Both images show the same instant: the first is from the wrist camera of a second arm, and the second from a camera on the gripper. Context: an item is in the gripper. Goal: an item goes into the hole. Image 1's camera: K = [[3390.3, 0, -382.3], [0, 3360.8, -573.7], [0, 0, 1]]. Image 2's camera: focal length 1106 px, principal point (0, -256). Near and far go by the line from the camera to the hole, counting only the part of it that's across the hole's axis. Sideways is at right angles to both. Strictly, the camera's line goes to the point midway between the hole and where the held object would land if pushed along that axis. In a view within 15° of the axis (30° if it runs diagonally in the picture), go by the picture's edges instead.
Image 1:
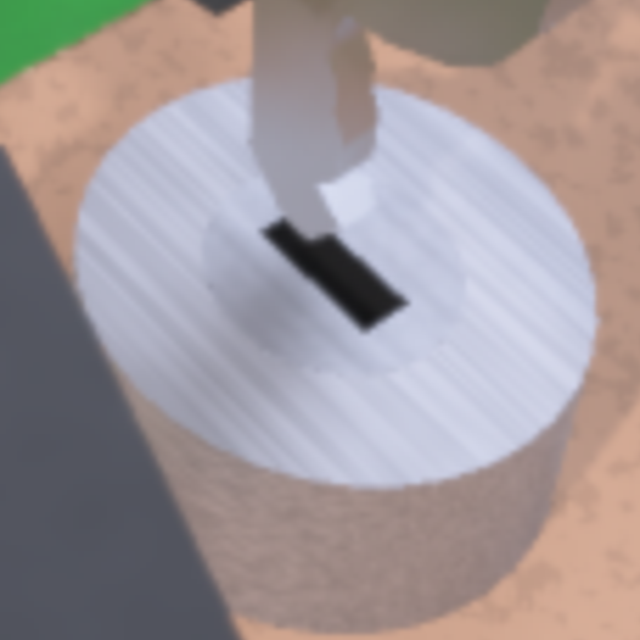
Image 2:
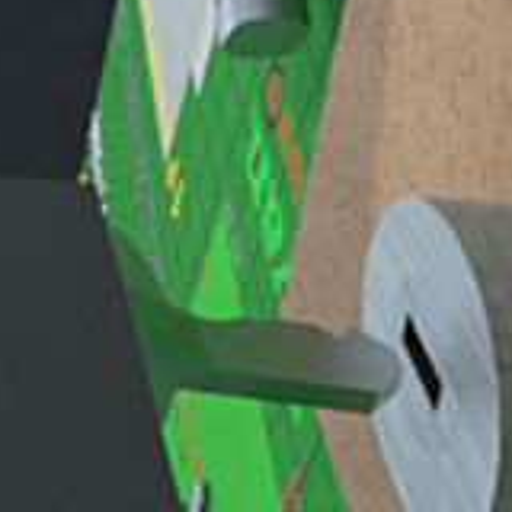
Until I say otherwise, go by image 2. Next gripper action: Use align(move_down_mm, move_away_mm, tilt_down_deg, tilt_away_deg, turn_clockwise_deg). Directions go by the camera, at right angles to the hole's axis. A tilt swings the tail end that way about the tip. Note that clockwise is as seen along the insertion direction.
align(-0.9, 1.3, 4, 4, 0)
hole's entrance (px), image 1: (333, 268)
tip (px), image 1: (312, 213)
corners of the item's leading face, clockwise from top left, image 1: (280, 212), (316, 187), (345, 214), (309, 239)
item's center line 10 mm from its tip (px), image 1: (320, 84)
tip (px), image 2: (395, 372)
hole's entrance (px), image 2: (421, 361)
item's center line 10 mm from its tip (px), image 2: (276, 355)
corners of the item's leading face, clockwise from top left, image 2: (395, 350), (404, 371), (395, 394), (386, 372)
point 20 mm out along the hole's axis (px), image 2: (181, 346)
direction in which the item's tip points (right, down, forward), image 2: [0.98, 0.18, 0.09]
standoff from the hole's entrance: 3 mm
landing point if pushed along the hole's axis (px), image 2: (430, 374)
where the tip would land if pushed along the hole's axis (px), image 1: (306, 250)
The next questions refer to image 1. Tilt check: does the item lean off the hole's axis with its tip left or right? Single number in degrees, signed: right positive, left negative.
+4
